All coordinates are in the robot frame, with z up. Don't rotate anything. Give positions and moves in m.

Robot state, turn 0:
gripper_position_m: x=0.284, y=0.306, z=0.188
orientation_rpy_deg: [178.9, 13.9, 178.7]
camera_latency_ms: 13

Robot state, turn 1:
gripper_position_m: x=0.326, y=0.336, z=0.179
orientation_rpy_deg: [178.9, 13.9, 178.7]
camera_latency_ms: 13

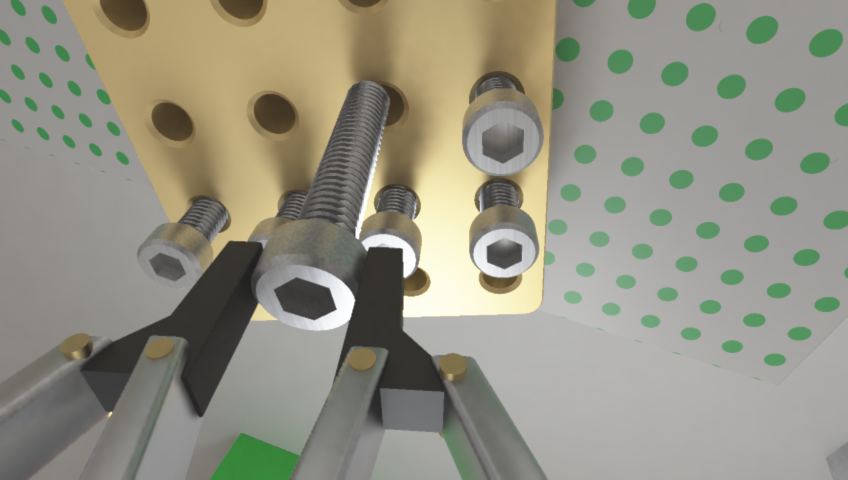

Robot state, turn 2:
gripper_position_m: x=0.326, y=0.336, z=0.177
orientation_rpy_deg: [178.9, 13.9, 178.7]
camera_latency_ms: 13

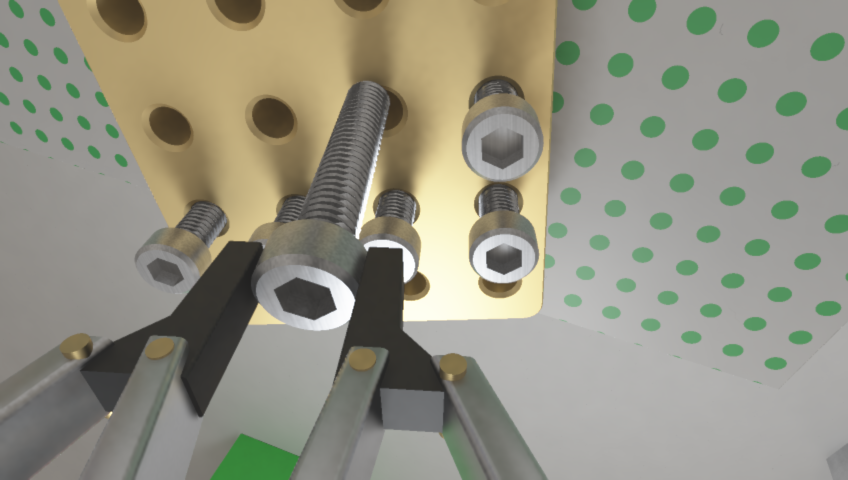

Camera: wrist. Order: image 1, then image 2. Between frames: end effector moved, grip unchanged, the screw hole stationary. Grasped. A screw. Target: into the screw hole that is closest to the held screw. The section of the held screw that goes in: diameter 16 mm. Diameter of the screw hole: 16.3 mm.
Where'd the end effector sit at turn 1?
x=0.326, y=0.336, z=0.179
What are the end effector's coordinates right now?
x=0.326, y=0.336, z=0.177
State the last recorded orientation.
[178.9, 13.9, 178.7]
